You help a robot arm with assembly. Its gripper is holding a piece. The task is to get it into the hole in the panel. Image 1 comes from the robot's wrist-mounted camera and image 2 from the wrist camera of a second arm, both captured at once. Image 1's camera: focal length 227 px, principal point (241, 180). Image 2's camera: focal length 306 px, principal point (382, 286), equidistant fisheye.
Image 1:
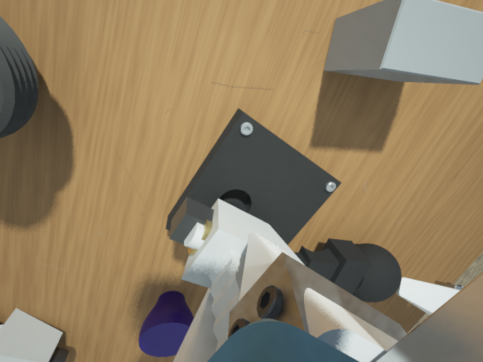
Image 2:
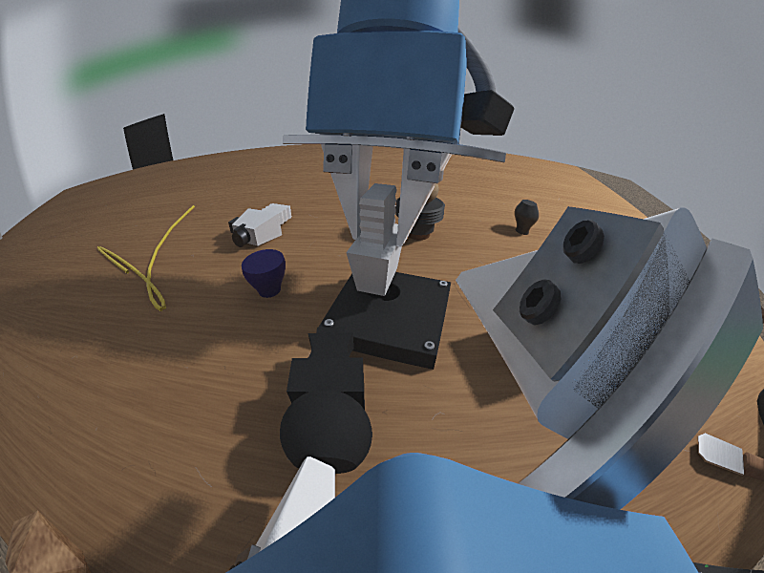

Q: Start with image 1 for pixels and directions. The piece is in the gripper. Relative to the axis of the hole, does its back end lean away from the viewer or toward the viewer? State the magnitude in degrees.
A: 0°
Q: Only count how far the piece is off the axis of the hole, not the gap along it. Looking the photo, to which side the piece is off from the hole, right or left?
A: Left
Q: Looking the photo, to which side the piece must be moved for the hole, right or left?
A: Right
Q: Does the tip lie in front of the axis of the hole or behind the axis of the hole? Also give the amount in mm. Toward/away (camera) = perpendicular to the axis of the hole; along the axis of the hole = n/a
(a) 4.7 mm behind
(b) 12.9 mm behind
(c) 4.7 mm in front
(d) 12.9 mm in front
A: a
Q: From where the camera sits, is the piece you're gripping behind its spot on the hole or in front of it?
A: Behind
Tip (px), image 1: (231, 214)
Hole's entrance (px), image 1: (234, 205)
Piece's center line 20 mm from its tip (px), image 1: (238, 237)
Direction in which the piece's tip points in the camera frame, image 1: [-0.19, -0.42, 0.89]
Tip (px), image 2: (378, 290)
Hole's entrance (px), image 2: (386, 291)
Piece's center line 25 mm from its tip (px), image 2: (378, 260)
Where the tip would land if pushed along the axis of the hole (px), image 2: (378, 291)
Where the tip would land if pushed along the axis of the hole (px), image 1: (231, 214)
